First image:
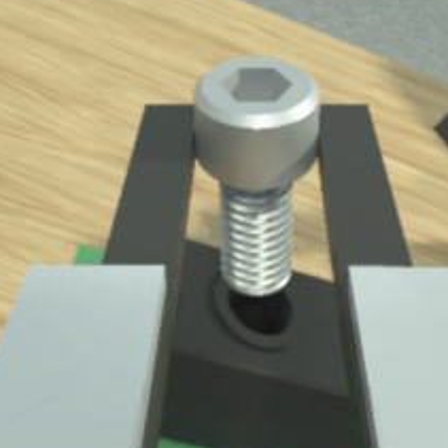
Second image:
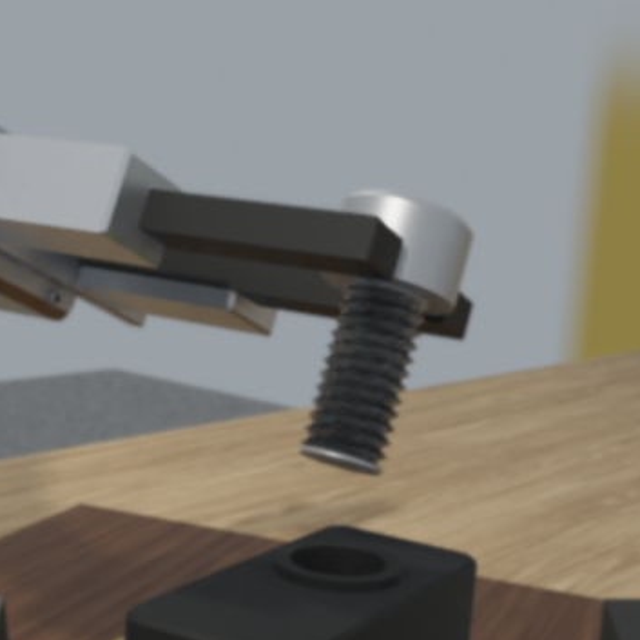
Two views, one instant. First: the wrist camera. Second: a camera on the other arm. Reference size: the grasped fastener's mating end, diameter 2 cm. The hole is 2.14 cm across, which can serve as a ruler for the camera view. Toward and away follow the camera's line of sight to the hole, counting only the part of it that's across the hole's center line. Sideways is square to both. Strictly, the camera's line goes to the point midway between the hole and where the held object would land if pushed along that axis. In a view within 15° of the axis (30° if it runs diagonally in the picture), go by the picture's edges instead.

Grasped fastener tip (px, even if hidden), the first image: (256, 268)
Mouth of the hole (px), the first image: (260, 303)
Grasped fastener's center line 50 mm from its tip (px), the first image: (256, 117)
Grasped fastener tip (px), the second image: (339, 464)
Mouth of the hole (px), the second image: (338, 560)
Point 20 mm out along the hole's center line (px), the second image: (346, 470)
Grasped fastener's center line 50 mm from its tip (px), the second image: (398, 253)
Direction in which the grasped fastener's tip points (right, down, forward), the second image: [-0.27, 0.95, -0.15]
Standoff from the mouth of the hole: 19 mm
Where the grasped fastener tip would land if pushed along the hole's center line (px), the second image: (332, 546)
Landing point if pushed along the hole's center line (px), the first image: (233, 313)
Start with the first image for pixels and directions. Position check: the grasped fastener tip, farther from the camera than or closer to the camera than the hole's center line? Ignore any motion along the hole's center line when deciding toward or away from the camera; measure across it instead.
Closer
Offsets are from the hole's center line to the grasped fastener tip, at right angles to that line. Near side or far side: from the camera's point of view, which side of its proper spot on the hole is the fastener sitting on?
Near side
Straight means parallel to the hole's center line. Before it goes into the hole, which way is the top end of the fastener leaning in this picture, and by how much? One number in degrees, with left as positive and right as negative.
20°
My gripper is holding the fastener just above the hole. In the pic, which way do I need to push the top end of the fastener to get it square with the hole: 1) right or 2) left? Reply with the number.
1
